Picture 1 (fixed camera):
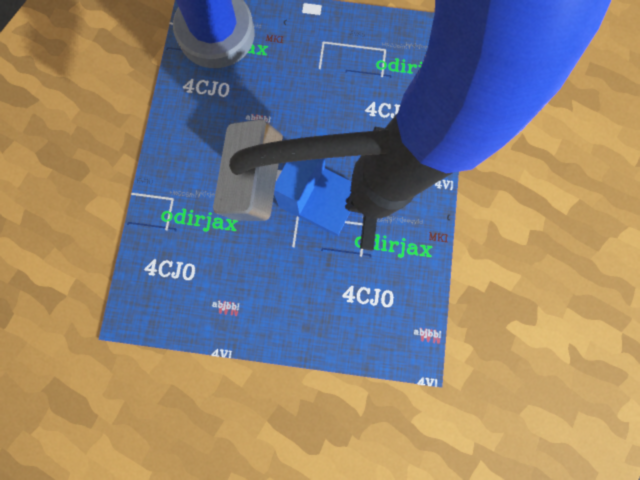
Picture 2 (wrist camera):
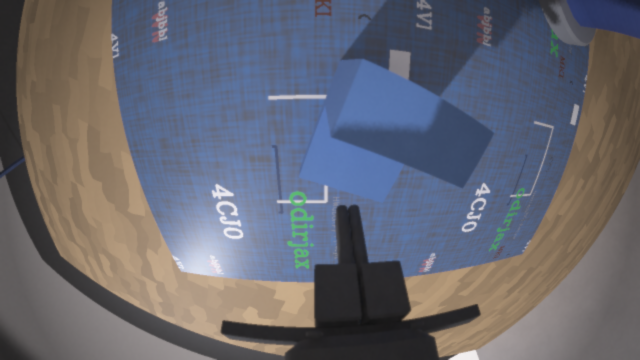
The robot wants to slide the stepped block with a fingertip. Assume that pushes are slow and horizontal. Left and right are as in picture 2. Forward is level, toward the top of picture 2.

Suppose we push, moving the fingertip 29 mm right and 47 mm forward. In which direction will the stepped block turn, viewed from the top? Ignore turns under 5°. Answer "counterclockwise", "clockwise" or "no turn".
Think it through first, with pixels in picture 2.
The push goes from (346, 215) to (413, 132).
In picture 2, it goes mostly up.
The center of mass is at (382, 124). Projected to the push's height, it's at (388, 131).
The push's line passes right of the center of mass.
Pushing up, right of the center of mass, turns it counterclockwise.
Answer: counterclockwise

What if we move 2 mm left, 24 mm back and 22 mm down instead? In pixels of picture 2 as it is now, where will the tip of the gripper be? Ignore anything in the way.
(338, 224)

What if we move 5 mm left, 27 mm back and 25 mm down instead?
(333, 224)

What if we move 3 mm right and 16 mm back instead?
(349, 237)

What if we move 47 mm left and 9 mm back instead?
(261, 227)

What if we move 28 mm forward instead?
(350, 167)

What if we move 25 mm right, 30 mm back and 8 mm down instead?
(379, 242)
